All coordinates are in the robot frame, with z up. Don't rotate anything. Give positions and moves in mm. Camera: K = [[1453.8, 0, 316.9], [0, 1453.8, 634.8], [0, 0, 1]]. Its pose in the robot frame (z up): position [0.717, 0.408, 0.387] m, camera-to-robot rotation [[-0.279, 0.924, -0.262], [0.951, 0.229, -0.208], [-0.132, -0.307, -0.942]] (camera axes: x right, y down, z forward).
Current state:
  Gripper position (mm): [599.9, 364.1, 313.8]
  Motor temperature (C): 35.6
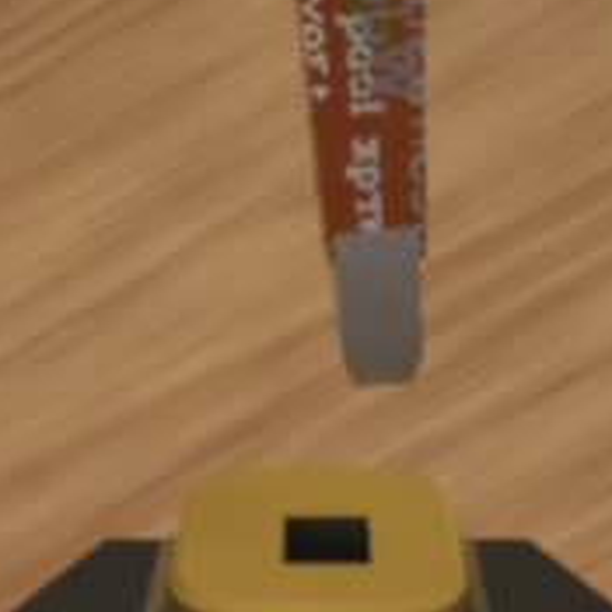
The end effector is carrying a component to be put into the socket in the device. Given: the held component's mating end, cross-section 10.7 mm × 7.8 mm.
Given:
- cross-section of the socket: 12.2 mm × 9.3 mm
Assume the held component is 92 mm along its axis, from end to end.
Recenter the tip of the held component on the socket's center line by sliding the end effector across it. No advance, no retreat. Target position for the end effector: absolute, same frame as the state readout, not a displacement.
[602.5, 359.5, 315.6]
